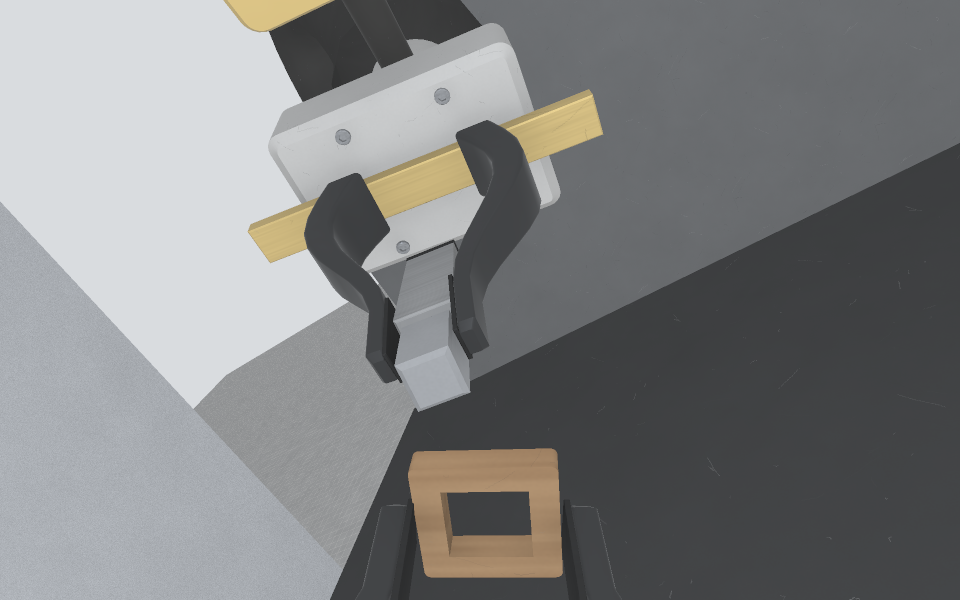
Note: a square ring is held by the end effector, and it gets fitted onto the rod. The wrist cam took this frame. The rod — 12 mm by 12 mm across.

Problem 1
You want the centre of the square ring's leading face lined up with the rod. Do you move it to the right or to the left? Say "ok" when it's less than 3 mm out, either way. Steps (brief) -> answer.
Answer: Leading end at [489, 504], rod at [432, 382]
Gap along the axis ≈ 27.7 mm
Pushed straight on, it lands at [483, 416]
Its miss has a component of 50.2 px to the right
Scale that way ≈ 4.76 px/mm
Offset = 50.2 / 4.76 = 10.5 mm
Answer: Left
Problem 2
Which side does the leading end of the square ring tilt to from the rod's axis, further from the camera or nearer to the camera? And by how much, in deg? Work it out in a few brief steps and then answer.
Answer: Leading end at [489, 504]
10 mm back along its center line: [485, 550]
If it were straight, that would be at [492, 547]
The difference has a component of 3.2 px further from the camera
At about 4.98 px/mm, that's 3.2 / 4.98 = 0.6 mm
Its back end leans asin(0.6 / 10) = 3° that way, so its leading end points nearer to the camera
Answer: 3° nearer
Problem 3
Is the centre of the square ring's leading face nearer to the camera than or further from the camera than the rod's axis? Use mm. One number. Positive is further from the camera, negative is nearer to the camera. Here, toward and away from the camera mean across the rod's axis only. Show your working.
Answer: Leading end at [489, 504], rod at [432, 382]
Gap along the axis ≈ 27.7 mm
Pushed straight on, it lands at [483, 416]
Its miss has a component of 35.4 px further from the camera
Scale that way ≈ 4.14 px/mm
Offset = 35.4 / 4.14 = 8.6 mm
Answer: 8.6
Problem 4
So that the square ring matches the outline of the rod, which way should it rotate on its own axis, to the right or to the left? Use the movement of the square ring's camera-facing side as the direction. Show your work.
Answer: Across its leading end, its midline runs from [421, 505] to [559, 503]
Matched to the rod, that would run from [426, 520] to [555, 487]
So it's rolled about 17° to the right
Answer: Left
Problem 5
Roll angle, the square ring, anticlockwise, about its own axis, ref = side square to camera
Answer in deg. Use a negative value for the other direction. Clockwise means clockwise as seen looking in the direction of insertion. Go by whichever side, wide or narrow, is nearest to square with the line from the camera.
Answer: 8
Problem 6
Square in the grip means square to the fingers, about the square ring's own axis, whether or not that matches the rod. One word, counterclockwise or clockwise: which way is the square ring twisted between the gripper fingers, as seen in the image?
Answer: counterclockwise
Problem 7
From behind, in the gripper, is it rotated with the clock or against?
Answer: against
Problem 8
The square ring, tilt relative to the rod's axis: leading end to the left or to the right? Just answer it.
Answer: Right
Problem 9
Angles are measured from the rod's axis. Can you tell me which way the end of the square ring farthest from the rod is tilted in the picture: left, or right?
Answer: Left
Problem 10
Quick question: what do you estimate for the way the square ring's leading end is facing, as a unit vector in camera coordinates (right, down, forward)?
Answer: [0.07, -0.43, 0.90]
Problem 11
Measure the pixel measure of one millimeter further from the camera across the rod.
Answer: 4.2
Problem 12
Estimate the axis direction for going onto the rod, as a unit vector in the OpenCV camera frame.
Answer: [-0.04, -0.37, 0.93]
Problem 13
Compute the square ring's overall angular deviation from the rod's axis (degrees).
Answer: 7
